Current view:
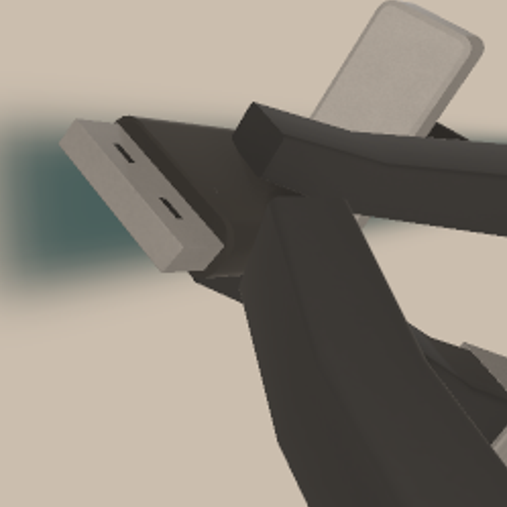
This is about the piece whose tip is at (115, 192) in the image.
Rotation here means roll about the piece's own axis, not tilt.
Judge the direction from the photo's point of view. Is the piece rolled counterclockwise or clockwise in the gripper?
clockwise
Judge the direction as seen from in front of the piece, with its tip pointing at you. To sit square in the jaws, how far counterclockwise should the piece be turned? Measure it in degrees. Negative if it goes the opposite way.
+10
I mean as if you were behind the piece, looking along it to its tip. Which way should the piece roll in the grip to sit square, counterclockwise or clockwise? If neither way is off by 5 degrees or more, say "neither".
clockwise
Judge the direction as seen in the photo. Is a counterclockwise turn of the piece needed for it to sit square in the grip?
yes
